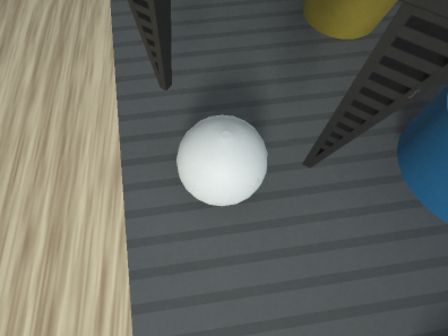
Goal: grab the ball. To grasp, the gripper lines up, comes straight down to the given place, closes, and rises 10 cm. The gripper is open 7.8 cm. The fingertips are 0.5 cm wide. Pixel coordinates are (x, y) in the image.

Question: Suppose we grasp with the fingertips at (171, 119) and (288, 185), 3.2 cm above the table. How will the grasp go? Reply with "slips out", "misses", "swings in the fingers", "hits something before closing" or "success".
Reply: success
